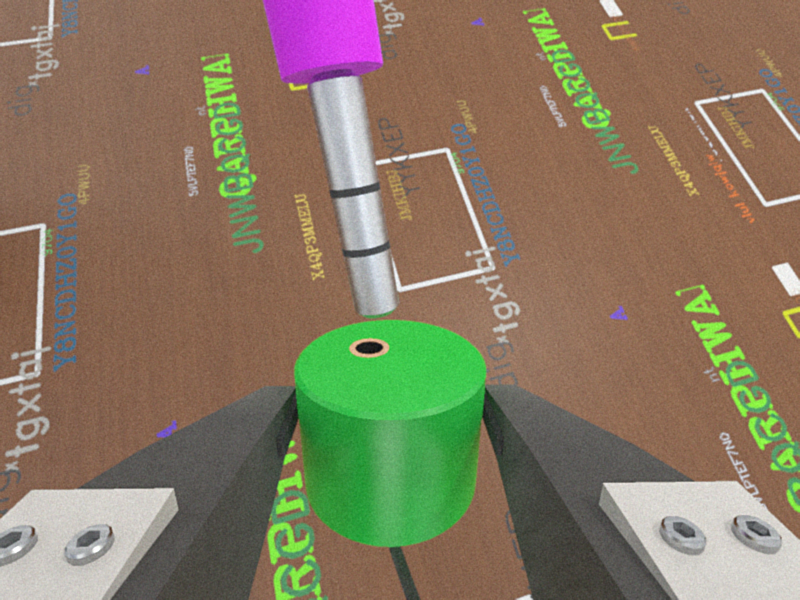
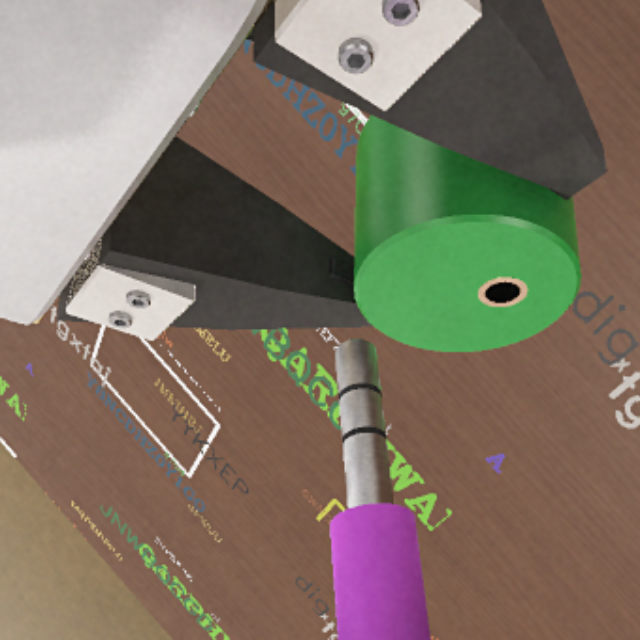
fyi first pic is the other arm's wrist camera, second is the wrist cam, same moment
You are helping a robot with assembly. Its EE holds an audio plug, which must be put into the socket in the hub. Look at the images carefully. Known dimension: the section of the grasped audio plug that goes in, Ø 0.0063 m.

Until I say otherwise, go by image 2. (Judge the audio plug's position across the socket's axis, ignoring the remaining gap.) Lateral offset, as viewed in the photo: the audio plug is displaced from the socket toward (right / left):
Left
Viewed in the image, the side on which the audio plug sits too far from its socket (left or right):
Left
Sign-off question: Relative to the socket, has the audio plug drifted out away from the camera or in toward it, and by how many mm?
In toward the camera, 19.4 mm
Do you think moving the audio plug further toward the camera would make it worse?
Yes
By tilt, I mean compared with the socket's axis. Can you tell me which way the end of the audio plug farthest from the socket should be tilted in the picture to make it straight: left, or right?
Left
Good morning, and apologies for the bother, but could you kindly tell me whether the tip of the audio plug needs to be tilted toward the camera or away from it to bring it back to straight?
Toward
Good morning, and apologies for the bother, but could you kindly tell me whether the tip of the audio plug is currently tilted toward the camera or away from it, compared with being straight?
Away
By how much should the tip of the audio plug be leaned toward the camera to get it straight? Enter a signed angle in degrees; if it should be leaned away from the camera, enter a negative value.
7°
